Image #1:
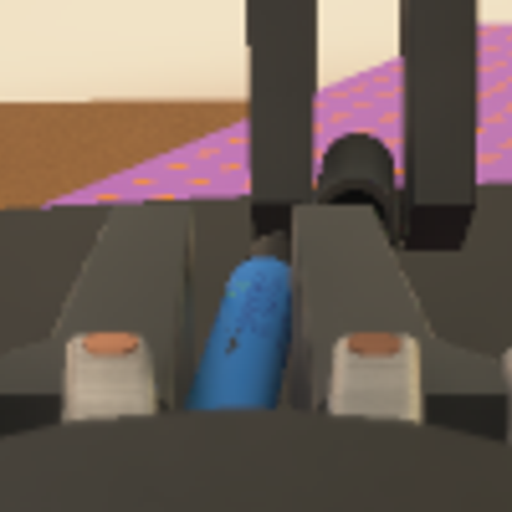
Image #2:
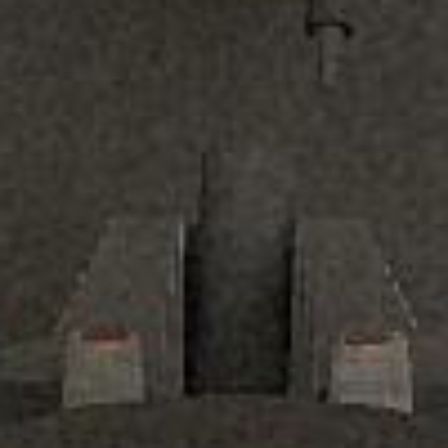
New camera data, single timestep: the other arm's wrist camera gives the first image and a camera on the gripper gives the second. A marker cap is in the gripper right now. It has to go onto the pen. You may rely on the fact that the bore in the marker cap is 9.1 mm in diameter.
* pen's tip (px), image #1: (279, 240)
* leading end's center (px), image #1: (354, 220)
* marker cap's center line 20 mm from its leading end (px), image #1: (356, 196)
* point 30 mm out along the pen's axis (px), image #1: (293, 188)
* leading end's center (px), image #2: (250, 153)
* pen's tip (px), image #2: (327, 90)
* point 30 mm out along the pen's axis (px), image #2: (317, 299)
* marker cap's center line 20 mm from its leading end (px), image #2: (243, 298)
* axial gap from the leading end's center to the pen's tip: 10 mm
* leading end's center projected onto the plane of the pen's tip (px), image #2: (254, 84)
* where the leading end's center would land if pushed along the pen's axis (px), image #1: (352, 240)

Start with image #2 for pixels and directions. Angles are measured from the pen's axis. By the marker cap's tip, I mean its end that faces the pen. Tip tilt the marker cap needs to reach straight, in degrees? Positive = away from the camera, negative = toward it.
+4.3°

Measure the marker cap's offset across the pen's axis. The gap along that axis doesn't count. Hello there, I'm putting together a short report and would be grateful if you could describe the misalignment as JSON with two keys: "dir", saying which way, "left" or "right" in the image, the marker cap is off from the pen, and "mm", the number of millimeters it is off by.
{"dir": "left", "mm": 10}

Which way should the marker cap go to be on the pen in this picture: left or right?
right

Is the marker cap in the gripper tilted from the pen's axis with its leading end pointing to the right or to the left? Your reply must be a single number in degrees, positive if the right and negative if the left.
-0.9
